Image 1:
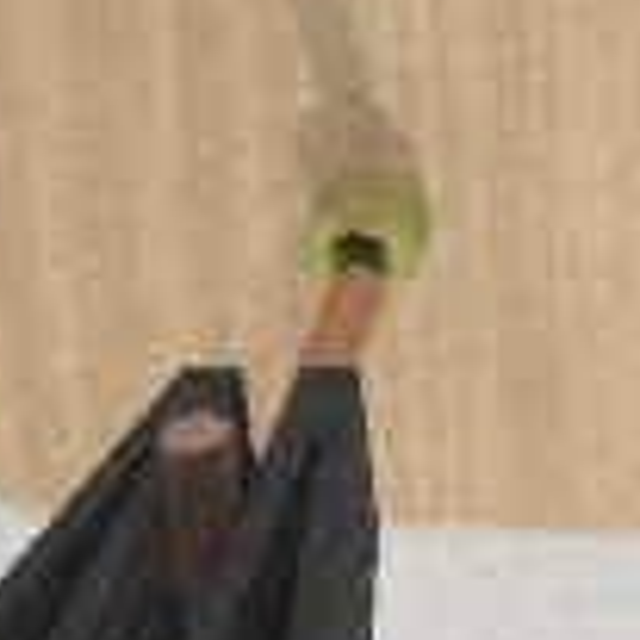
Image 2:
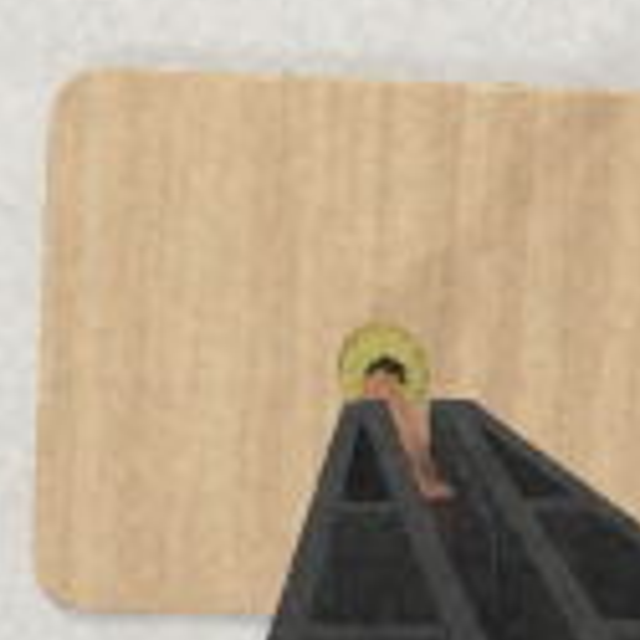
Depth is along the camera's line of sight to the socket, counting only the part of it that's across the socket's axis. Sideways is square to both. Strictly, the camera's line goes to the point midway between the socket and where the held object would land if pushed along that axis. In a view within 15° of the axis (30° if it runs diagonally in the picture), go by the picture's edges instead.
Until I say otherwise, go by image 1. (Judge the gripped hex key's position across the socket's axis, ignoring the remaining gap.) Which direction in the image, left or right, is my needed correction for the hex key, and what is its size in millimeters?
Left, 0.9 mm

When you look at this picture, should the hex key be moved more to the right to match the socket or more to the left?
left
